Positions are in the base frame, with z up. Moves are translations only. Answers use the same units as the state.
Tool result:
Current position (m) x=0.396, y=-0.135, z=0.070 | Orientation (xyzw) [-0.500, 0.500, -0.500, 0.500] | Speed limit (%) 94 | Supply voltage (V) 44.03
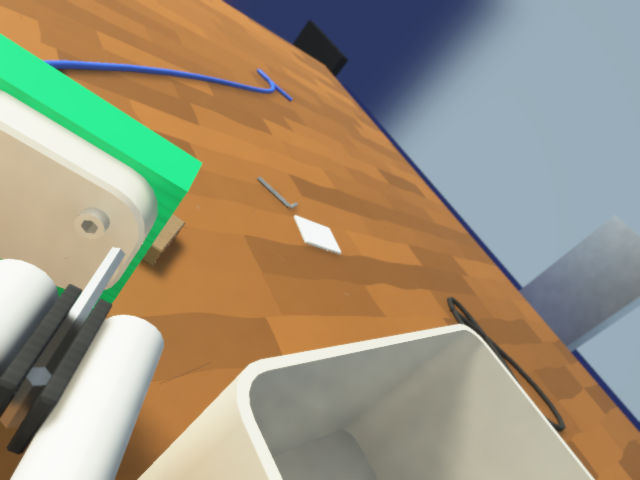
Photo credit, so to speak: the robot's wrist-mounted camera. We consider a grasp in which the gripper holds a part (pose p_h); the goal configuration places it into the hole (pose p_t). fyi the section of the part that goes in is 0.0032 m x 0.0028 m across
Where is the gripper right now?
x=0.396, y=-0.135, z=0.070

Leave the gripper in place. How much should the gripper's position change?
x=0.000, y=0.000, z=0.000

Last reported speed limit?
94%
